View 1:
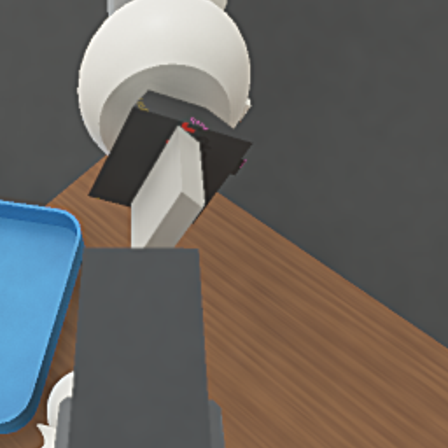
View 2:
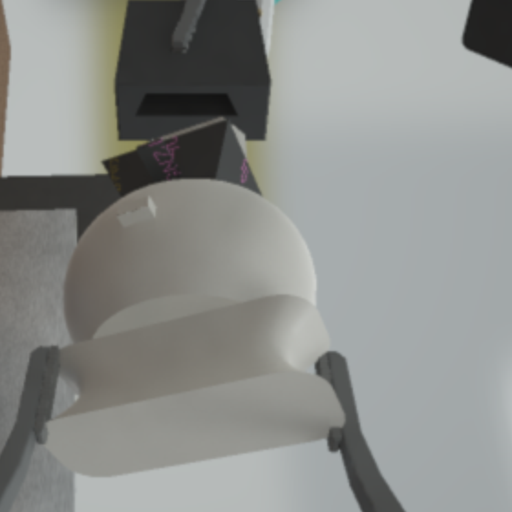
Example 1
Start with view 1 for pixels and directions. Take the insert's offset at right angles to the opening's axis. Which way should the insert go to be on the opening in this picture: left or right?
left
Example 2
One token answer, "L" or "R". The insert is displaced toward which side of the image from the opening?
R
